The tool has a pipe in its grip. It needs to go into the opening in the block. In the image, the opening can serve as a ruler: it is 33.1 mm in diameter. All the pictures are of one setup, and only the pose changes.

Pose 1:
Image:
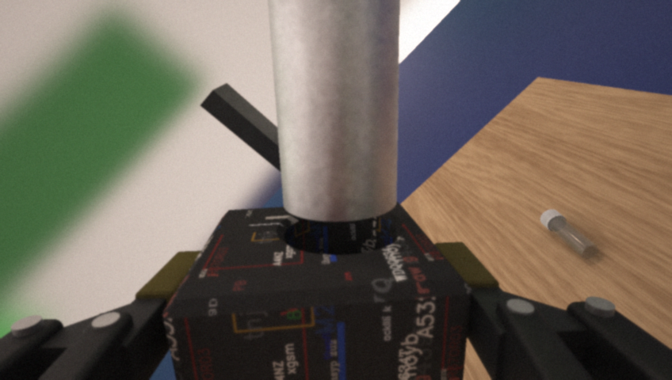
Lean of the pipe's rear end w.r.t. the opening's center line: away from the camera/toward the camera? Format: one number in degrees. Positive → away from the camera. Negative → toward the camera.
0
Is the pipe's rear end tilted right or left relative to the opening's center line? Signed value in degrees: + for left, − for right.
0
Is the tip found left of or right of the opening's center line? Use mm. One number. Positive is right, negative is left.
0
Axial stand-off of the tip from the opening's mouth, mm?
8 mm

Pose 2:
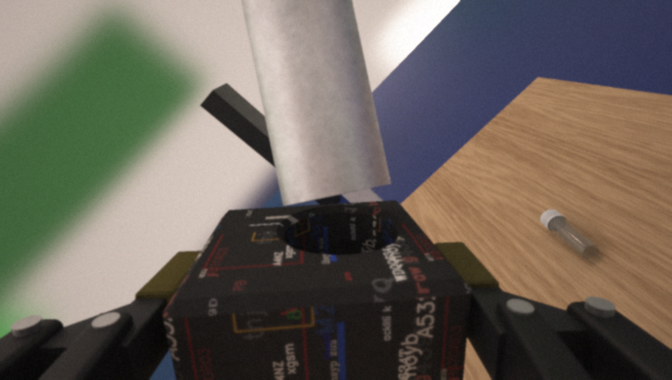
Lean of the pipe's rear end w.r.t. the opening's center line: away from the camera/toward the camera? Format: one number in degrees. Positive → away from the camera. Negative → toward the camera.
17
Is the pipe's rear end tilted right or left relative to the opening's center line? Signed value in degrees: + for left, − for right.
10
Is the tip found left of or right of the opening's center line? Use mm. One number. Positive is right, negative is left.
-1
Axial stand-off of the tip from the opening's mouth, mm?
8 mm

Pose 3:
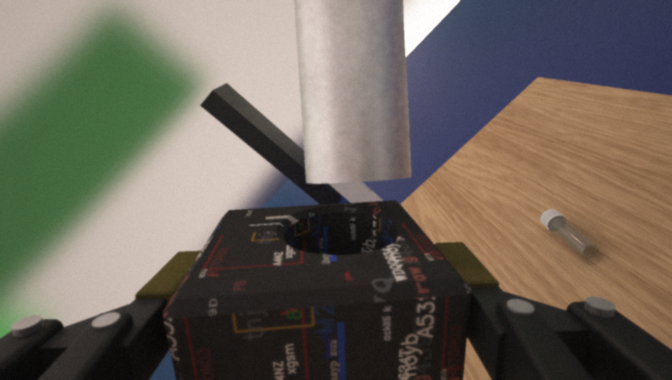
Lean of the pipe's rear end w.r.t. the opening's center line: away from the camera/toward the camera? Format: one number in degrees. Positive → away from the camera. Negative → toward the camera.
12
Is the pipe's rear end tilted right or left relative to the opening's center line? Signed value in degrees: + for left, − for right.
2
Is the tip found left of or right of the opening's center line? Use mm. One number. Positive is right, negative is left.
6
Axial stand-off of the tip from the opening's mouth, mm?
11 mm

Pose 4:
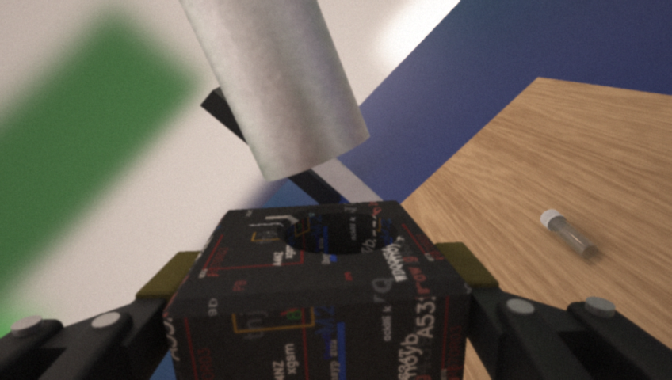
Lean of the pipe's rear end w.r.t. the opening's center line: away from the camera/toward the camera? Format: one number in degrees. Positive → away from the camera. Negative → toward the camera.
3
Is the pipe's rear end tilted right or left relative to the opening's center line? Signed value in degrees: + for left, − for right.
21
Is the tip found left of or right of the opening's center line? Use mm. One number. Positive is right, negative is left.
-6
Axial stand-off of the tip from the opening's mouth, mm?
20 mm

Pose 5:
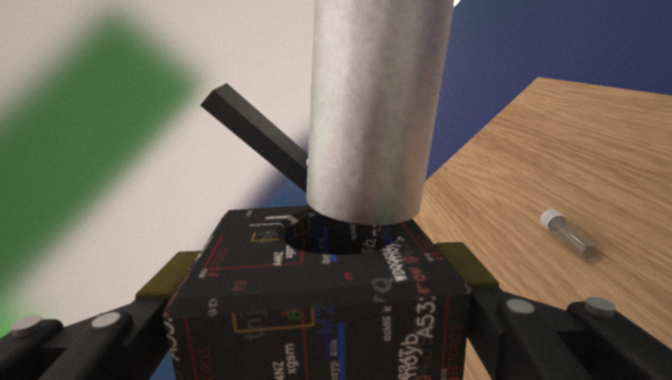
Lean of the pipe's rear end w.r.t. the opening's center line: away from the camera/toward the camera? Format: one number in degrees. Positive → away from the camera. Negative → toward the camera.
-3
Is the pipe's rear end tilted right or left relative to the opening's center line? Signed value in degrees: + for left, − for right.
-6
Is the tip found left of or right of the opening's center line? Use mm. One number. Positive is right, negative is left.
7
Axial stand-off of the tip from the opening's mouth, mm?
8 mm

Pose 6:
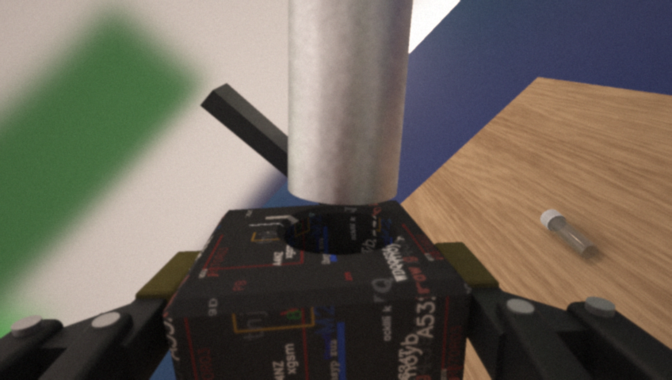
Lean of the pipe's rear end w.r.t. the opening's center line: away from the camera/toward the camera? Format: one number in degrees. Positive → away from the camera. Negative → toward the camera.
1
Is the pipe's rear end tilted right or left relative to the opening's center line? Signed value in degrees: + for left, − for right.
-4
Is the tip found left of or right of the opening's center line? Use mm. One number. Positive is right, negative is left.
1
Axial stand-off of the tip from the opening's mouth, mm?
10 mm

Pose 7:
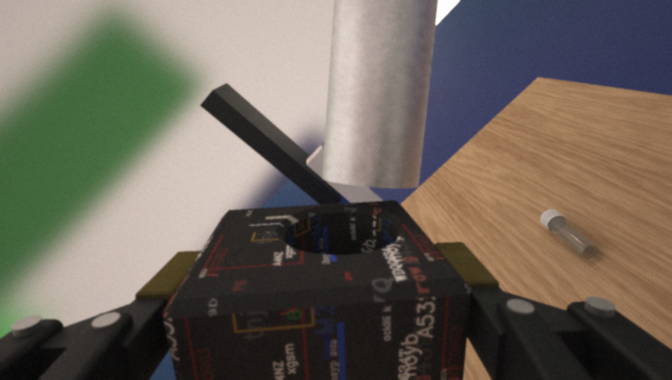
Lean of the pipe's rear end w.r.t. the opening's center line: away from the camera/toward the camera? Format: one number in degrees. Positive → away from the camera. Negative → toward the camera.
9
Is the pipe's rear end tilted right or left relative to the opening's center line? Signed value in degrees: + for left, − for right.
-6
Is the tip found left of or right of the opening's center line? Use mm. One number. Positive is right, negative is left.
9
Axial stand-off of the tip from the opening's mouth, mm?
8 mm
